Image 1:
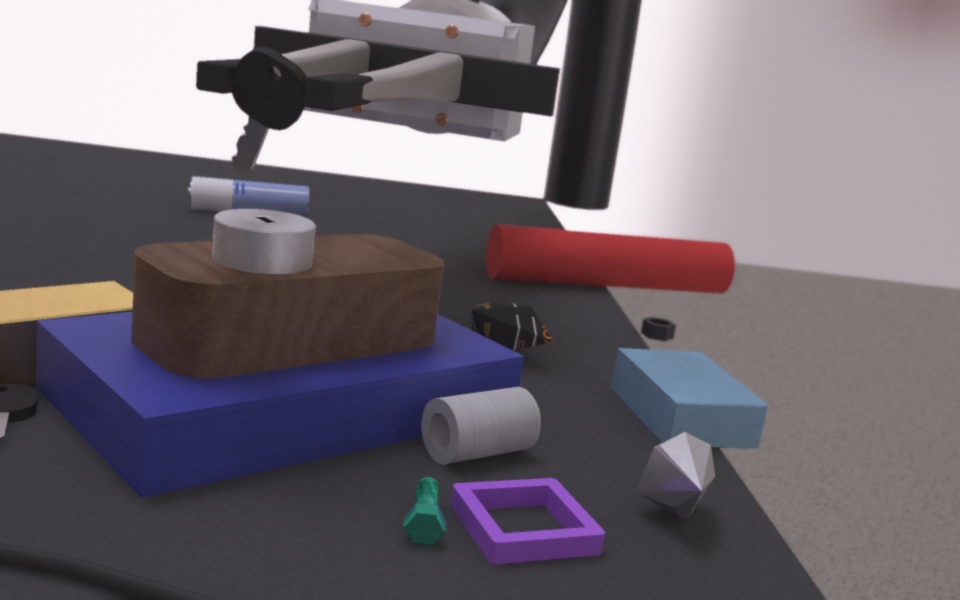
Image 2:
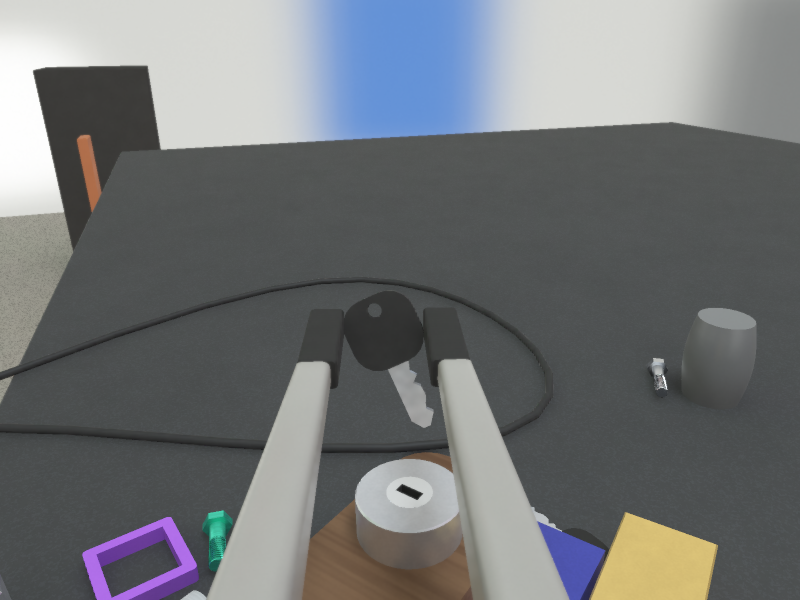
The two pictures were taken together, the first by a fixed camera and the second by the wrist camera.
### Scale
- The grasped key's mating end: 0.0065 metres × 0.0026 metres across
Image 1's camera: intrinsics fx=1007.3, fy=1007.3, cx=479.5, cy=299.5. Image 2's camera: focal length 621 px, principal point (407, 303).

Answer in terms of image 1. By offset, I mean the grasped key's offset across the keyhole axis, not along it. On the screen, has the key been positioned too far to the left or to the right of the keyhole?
It has been positioned too far to the left.

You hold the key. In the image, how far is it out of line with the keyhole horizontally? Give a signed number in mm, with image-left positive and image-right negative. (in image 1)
+8.3 mm

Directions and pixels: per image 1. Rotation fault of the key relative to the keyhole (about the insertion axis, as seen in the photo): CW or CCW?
CCW

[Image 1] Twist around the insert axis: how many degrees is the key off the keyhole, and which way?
37°, counterclockwise

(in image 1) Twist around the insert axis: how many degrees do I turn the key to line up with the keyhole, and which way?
37°, clockwise

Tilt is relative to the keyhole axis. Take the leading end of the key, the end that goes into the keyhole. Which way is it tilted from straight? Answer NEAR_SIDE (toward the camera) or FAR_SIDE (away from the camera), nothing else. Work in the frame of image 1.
FAR_SIDE

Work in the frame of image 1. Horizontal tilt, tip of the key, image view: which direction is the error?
Left

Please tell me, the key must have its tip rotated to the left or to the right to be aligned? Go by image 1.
To the right.

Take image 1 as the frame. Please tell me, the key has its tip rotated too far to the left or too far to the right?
Too far to the left.

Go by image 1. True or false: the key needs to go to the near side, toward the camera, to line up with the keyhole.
False
